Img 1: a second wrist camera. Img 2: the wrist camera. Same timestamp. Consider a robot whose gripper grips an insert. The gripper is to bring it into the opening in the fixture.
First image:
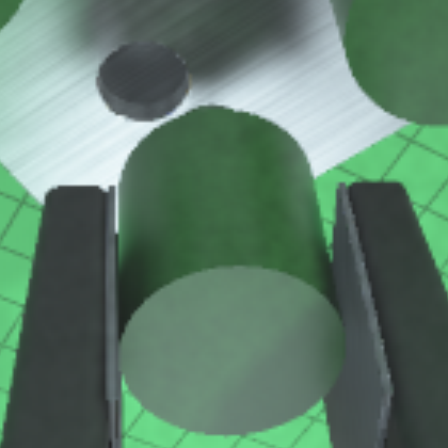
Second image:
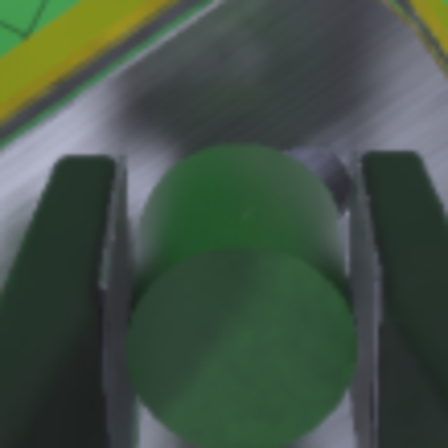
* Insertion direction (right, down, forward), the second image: [-0.04, -0.39, 0.92]
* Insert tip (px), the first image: (210, 140)
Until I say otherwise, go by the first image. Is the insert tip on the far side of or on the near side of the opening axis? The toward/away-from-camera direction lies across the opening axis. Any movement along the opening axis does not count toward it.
Far side
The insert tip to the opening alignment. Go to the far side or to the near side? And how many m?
Near side, 0.0026 m
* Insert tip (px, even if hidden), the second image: (239, 201)
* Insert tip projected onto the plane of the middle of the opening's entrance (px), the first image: (206, 100)
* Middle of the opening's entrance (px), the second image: (305, 192)
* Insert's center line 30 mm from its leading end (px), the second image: (241, 344)
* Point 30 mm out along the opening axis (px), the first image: (149, 265)
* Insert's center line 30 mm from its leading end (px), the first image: (232, 344)
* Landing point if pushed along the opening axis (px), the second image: (238, 172)
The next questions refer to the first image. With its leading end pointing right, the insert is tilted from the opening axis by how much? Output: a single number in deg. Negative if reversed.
0.0
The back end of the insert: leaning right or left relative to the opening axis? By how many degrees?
0.0 degrees
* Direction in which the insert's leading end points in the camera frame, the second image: [-0.04, -0.39, 0.92]
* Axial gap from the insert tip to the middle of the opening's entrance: 0.0075 m
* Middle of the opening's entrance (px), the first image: (143, 82)
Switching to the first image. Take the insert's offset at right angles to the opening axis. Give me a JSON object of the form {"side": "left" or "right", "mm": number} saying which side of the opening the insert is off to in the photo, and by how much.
{"side": "right", "mm": 6.3}
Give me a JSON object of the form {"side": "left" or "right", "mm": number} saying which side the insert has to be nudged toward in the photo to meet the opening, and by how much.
{"side": "left", "mm": 6.3}
